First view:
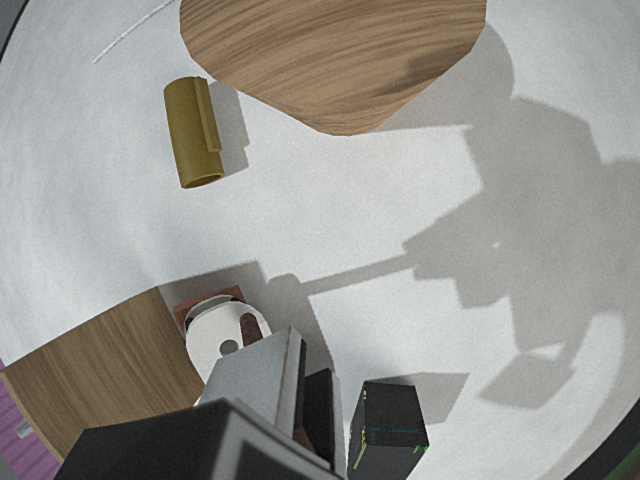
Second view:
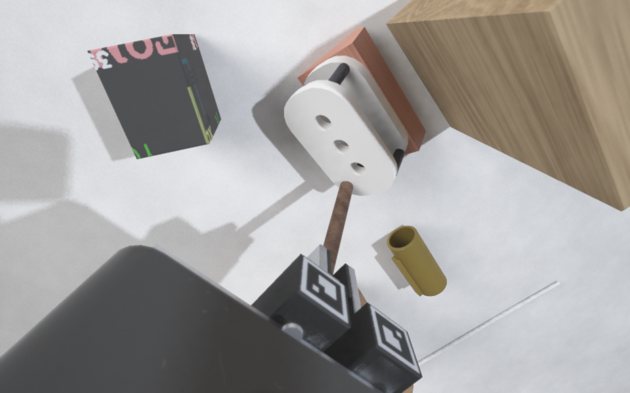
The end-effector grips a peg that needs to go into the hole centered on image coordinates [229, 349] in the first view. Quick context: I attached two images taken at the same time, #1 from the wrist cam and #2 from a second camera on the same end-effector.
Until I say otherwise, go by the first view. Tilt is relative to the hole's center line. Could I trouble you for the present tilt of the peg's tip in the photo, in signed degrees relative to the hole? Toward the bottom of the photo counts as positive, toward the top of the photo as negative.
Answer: -4°
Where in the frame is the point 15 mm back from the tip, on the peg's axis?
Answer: (251, 334)
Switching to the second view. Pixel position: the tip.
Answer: (346, 186)
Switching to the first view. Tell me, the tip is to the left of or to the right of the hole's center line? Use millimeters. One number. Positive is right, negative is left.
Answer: 7.5
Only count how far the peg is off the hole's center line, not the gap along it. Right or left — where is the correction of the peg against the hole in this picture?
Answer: Left
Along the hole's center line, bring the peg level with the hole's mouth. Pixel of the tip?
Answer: (247, 320)
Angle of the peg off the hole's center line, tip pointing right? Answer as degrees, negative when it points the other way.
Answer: 12
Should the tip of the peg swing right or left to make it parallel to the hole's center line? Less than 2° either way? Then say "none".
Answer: Left
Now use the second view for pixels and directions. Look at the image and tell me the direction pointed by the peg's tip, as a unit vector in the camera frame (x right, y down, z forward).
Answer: [0.24, -0.68, 0.69]
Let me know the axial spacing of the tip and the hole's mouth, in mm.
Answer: 0.8
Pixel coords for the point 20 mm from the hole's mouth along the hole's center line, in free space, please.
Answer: (341, 201)
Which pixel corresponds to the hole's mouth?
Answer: (357, 169)
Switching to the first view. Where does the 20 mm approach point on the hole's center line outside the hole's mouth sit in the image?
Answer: (243, 368)
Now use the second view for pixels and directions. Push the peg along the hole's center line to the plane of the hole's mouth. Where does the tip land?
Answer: (347, 184)
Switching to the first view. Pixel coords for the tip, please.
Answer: (248, 320)
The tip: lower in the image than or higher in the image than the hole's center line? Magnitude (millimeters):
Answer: 10.9 mm higher
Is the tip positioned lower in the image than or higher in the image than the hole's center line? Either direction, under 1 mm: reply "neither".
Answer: Higher
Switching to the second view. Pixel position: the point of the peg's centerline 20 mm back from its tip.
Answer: (339, 216)
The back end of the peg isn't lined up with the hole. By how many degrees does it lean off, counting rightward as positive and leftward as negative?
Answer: +8°
